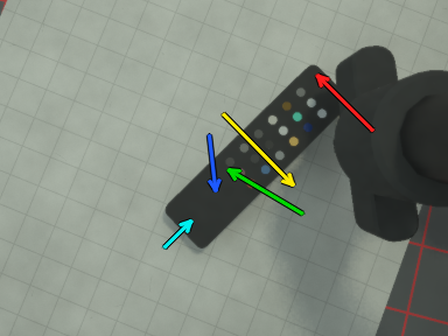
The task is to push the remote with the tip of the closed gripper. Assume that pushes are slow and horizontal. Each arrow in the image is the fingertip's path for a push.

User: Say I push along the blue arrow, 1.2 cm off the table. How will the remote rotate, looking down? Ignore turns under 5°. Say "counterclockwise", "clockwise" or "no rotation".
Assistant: counterclockwise
